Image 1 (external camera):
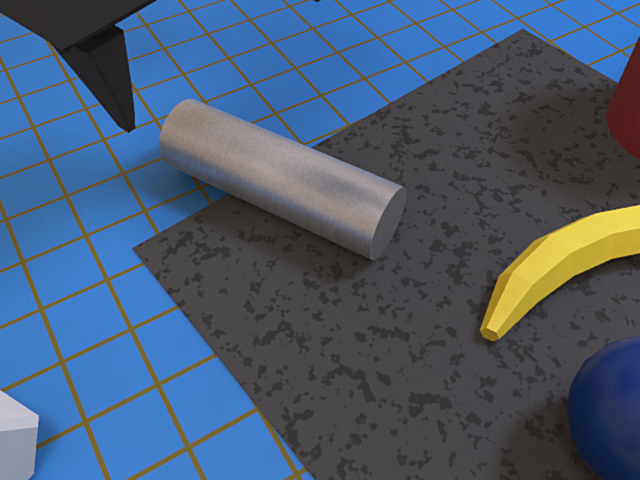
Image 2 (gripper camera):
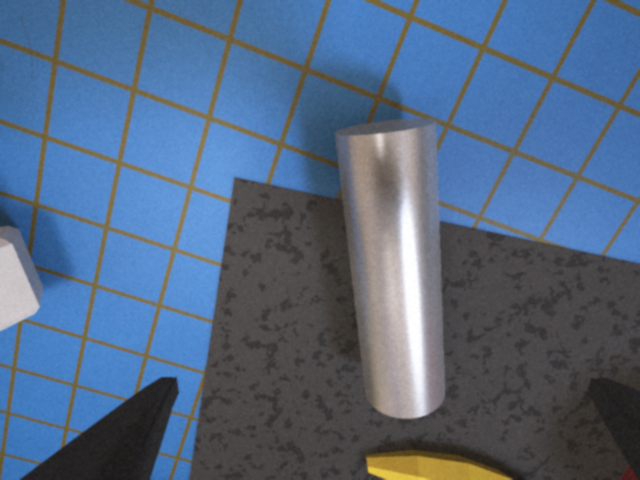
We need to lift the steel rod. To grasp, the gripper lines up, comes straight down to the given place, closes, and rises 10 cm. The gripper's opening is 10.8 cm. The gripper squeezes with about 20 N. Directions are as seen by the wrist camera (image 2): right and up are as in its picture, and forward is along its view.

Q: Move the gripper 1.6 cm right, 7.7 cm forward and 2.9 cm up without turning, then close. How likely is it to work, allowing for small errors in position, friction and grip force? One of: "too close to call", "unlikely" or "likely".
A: too close to call
